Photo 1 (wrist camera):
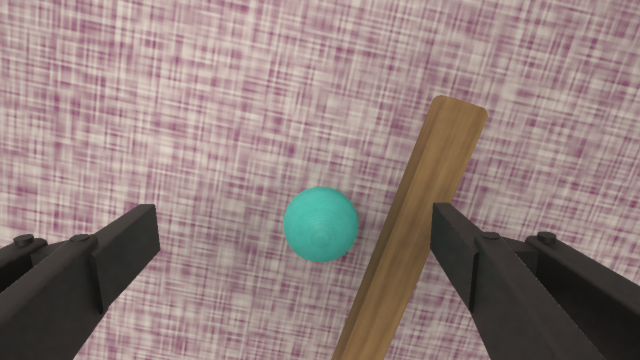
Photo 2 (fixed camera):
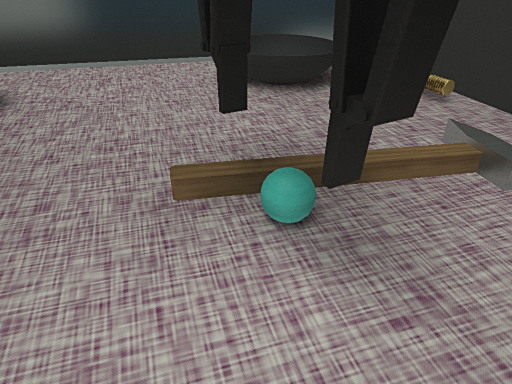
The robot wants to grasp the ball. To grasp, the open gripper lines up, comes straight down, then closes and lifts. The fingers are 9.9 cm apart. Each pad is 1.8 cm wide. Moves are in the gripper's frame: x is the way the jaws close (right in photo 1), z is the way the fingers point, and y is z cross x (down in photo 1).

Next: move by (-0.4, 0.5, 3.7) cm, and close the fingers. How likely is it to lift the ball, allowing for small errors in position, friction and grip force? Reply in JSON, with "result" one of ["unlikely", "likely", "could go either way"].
{"result": "unlikely"}
